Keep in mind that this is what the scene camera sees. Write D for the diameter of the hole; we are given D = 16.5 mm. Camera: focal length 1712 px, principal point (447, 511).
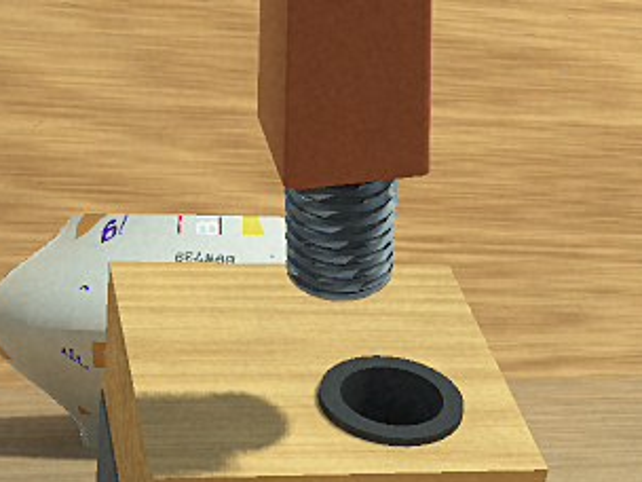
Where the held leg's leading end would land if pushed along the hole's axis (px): (320, 406)

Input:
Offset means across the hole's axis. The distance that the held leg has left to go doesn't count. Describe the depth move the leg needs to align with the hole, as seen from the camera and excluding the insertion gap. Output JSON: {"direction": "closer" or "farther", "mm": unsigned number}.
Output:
{"direction": "farther", "mm": 6}

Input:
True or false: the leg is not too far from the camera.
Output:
True
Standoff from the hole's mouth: 24 mm
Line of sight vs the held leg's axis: 53°
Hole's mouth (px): (392, 395)
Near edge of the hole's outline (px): (388, 424)
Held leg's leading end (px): (339, 271)

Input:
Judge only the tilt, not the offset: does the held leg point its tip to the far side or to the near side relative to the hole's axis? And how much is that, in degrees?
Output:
8° to the far side

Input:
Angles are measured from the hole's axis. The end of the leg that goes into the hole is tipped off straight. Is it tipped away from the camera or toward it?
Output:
away
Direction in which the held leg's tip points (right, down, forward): [-0.06, 0.71, 0.70]
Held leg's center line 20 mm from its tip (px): (341, 153)
